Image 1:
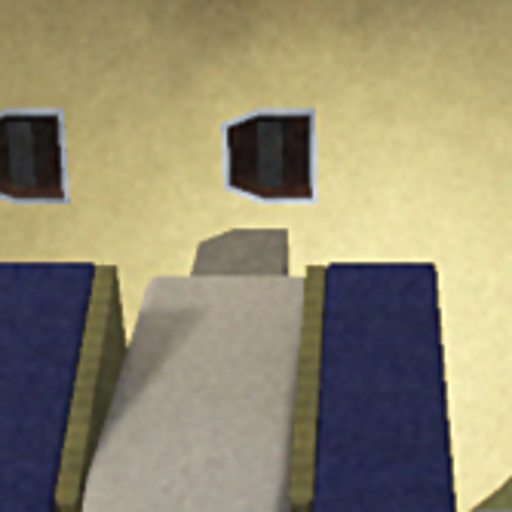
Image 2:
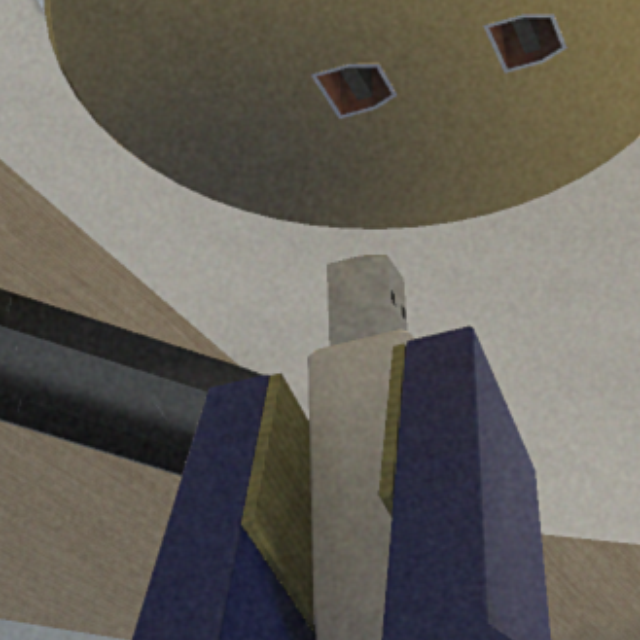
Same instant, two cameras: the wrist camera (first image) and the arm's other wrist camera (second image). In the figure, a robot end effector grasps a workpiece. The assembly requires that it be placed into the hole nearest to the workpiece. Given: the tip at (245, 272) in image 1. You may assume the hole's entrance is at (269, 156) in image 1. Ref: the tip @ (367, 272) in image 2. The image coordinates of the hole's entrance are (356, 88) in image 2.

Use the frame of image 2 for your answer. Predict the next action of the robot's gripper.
It's lined up and straight, so push it straight in.
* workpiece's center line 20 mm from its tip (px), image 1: (223, 378)
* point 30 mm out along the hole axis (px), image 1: (243, 278)
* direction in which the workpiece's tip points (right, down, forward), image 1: [0.00, -0.36, 0.93]
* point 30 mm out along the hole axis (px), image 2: (367, 278)
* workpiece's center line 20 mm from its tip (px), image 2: (375, 419)
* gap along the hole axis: 29.1 mm
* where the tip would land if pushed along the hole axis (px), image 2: (357, 89)
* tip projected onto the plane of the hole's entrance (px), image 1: (269, 155)
